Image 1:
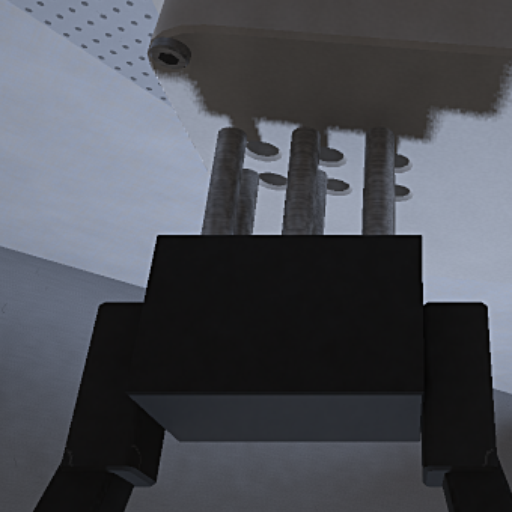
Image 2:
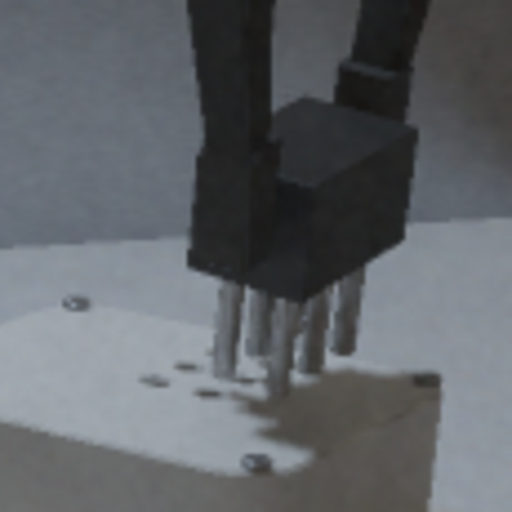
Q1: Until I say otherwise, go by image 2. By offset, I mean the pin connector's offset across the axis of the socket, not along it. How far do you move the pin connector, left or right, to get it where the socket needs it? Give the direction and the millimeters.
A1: 12.5 mm left

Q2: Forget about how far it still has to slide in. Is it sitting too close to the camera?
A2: Yes

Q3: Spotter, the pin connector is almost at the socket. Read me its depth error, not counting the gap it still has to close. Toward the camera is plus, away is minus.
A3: +5.5 mm

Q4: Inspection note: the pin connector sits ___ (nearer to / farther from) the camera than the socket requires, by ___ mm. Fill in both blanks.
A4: Nearer to, 5.5 mm

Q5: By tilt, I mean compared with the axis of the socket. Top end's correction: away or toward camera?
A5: away
